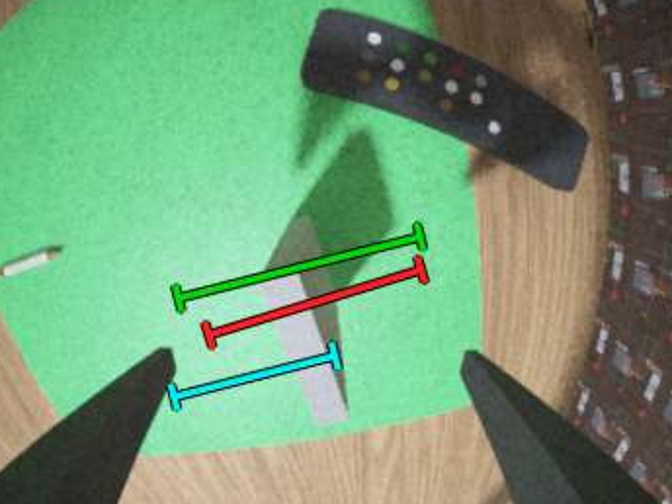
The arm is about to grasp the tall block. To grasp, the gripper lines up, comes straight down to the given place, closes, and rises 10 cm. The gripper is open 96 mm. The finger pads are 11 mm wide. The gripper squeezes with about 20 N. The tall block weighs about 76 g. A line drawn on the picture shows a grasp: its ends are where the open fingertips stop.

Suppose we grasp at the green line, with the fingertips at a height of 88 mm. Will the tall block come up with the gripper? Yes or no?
Yes
